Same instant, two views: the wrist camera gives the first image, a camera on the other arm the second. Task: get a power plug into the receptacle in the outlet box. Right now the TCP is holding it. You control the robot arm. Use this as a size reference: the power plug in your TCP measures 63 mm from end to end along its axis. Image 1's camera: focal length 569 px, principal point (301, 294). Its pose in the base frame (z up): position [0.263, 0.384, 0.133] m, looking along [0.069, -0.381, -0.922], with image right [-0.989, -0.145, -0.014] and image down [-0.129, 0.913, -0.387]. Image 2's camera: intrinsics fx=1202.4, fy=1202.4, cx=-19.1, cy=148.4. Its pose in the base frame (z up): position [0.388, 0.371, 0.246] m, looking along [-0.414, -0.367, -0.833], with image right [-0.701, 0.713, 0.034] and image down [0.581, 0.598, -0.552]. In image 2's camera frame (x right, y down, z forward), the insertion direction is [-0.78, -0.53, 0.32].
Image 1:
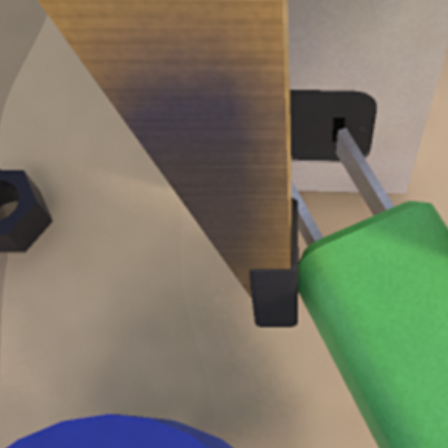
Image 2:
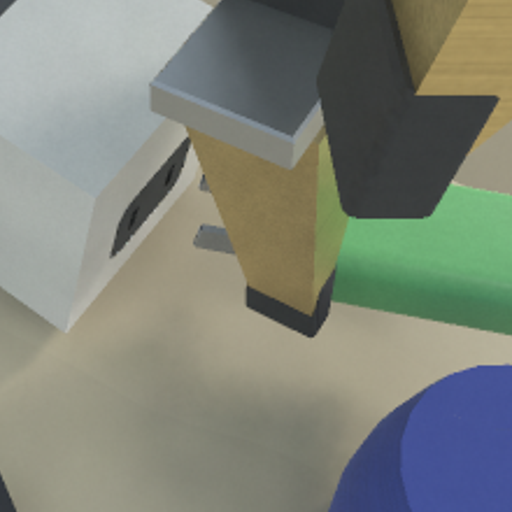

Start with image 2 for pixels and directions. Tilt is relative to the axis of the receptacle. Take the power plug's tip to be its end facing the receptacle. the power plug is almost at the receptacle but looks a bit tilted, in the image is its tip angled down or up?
its tip is angled down.

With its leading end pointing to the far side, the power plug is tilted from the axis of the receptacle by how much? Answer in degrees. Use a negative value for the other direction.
-16.8

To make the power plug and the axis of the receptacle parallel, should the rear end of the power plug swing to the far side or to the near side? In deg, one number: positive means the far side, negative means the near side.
-16.8

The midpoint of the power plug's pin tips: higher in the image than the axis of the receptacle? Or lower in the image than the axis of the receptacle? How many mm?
higher, 3.5 mm

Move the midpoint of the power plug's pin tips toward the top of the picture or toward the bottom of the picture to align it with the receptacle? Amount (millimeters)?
down, 3.5 mm

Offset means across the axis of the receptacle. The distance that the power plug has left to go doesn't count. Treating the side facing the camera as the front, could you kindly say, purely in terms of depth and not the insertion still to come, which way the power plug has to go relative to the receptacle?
Toward the back
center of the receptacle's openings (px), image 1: (305, 129)
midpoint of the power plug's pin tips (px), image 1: (307, 152)
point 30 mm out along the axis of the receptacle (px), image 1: (298, 274)
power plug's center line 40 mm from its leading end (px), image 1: (424, 354)
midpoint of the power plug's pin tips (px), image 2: (199, 206)
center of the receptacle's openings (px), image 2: (151, 196)
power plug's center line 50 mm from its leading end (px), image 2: (464, 256)
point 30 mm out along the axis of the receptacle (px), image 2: (284, 284)
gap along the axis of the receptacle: 9.4 mm
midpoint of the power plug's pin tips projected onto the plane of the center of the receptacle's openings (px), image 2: (158, 179)
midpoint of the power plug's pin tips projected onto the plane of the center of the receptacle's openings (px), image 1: (309, 109)

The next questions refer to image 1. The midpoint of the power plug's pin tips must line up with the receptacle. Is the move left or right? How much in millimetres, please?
left, 0.6 mm

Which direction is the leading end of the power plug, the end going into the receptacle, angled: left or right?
left

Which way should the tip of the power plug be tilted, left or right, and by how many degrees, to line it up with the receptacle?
Right, 27.9 degrees
